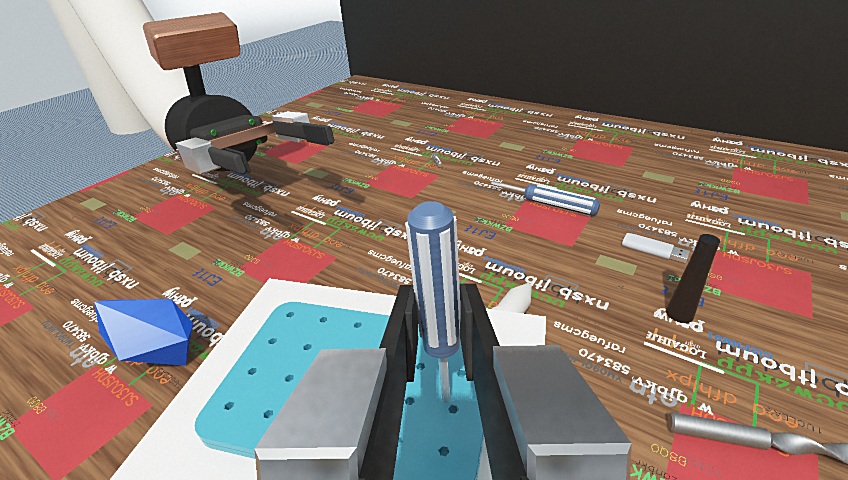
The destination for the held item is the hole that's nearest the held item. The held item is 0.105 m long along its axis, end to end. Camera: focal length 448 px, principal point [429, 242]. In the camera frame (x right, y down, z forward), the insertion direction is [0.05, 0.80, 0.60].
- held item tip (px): [446, 400]
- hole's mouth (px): [453, 408]
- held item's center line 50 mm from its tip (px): [439, 325]
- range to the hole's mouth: 22.4 cm
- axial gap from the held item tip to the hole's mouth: 0.4 cm
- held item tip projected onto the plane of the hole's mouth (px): [446, 404]
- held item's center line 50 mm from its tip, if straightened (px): [443, 326]
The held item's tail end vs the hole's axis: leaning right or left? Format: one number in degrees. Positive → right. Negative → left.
-2
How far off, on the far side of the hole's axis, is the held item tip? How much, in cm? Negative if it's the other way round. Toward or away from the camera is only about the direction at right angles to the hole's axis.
+0.2
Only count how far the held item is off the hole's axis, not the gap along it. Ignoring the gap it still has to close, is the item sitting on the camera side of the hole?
No
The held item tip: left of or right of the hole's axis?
left
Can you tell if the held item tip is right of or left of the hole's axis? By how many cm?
left, 0.3 cm
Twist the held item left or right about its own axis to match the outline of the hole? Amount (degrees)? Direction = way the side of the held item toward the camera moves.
Hard to tell from this view: probably between 26 degrees left and 5 degrees right. I'd look again from closer, or from another side.
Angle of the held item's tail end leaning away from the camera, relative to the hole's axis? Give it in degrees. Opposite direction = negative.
0
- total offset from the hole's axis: 0.4 cm
